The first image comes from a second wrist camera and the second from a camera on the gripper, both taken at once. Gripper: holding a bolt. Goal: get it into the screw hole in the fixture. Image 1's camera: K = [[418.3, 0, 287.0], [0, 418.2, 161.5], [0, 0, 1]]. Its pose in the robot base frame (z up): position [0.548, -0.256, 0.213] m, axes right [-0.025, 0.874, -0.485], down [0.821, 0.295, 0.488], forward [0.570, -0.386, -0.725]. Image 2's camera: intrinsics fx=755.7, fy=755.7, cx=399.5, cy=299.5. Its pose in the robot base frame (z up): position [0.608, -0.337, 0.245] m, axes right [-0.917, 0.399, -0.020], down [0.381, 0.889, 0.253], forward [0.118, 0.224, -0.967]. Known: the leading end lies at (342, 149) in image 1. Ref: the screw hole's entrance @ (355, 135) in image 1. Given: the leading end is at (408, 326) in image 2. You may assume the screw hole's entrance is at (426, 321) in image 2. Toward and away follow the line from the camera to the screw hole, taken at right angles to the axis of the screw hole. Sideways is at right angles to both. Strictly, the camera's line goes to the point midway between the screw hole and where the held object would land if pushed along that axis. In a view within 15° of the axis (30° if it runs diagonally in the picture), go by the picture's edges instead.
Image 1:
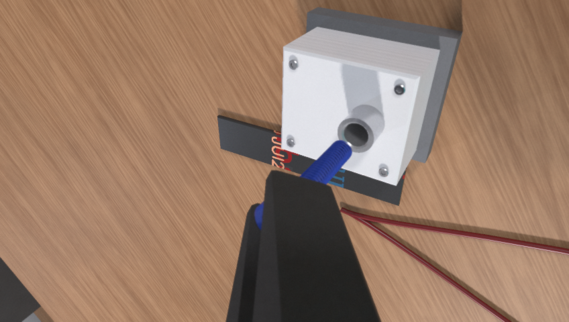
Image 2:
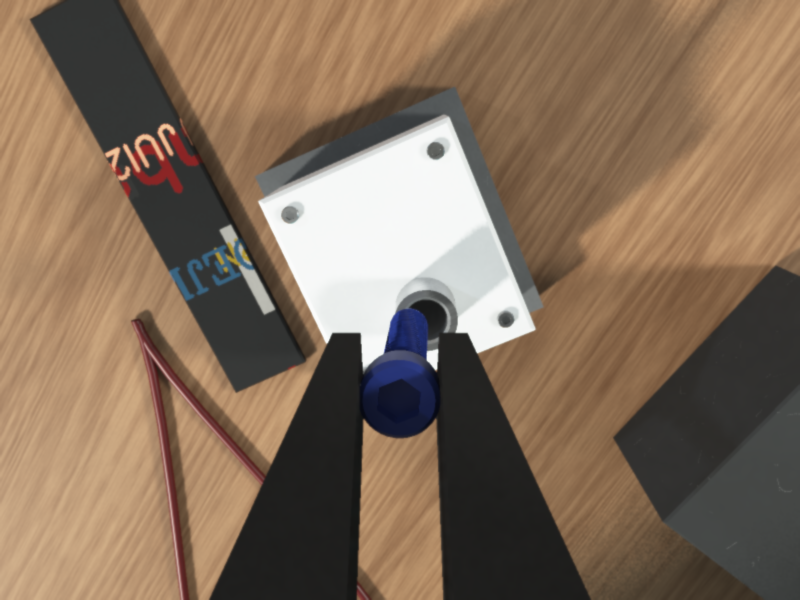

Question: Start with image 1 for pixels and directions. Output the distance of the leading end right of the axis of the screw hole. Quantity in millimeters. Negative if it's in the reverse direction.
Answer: -0.4

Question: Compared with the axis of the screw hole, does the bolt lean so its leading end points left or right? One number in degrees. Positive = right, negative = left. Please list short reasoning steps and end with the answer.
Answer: Leading end at (342, 149)
20 mm back along its center line: (314, 178)
If it were straight, that would be at (317, 179)
The difference has a component of 2.4 px left
At about 3.2 px/mm, that's 2.4 / 3.2 = 0.7 mm
Its tail end leans asin(0.7 / 20) = 2° that way, so its leading end points right
=> 2

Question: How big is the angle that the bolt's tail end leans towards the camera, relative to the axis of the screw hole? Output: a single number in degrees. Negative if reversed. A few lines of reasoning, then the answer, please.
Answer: If it were straight, the bolt would be seen about 37° from end-on
It's seen about 39° from end-on
Its tail end leans 39 - 37 = 2° away from the camera, so its leading end points towards the camera
=> -2

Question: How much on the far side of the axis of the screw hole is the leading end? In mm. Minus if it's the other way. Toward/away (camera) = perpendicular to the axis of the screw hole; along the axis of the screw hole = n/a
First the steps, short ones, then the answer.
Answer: Image 1: leading end at (342, 149), screw hole at (355, 135)
Image 2: leading end at (408, 326), screw hole at (426, 321)
Let g be the gap along the axis, d the offset away from image 1's camera, and s the offset to the right in image 1
s ≈ -0.4 mm
In image 1 it looks 6.5 mm out along the axis: 0.57 g + 0.82 d = 6.5
In image 2 it looks -3.6 mm across the axis (right is positive): -0.99 d - 0.12 s = -3.6
Solving: g = 6.1 mm, d = 3.7 mm
=> 3.7
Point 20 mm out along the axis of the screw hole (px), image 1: (332, 163)
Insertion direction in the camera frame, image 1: [0.49, -0.49, 0.73]
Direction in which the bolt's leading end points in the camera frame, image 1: [0.52, -0.48, 0.70]
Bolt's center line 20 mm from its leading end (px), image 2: (405, 354)
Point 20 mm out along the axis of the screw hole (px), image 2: (427, 350)
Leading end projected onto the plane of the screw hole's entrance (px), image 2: (409, 318)
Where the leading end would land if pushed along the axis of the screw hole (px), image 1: (349, 141)
